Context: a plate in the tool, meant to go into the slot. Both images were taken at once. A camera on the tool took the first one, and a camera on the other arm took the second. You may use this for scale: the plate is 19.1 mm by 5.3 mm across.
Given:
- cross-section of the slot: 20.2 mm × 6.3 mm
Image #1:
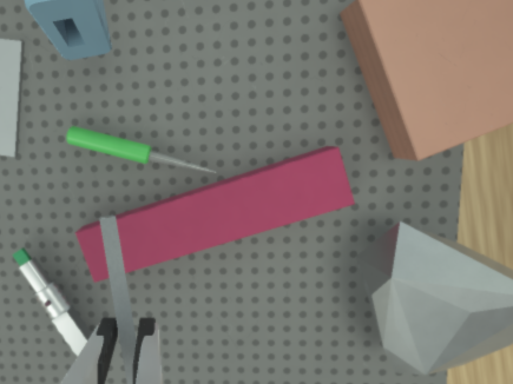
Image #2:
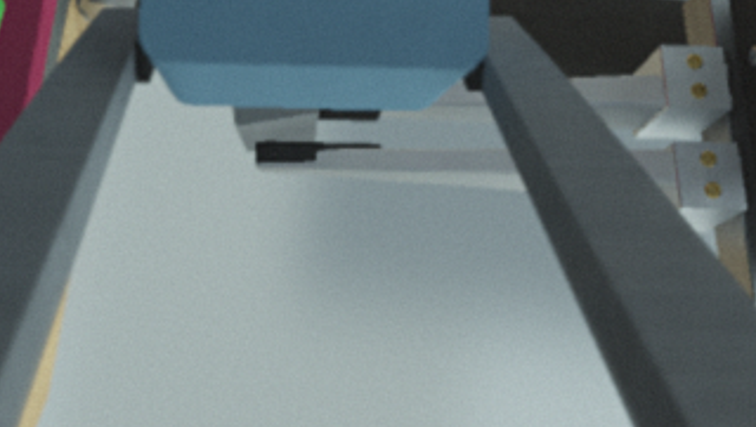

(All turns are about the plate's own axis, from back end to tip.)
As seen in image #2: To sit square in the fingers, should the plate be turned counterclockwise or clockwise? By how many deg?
clockwise, 10°

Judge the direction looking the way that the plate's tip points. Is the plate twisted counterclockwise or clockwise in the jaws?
clockwise

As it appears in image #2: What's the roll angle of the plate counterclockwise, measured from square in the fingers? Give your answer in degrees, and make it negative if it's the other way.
10
